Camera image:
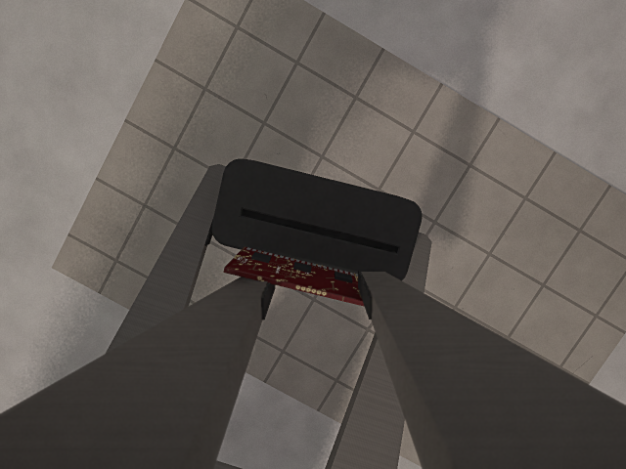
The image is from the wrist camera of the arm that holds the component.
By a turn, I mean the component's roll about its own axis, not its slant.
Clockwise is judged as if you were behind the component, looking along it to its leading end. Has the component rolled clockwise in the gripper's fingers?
Yes
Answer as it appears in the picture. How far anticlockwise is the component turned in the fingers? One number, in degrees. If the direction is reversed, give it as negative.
-14
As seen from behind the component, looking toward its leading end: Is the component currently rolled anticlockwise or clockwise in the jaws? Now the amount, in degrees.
14° clockwise
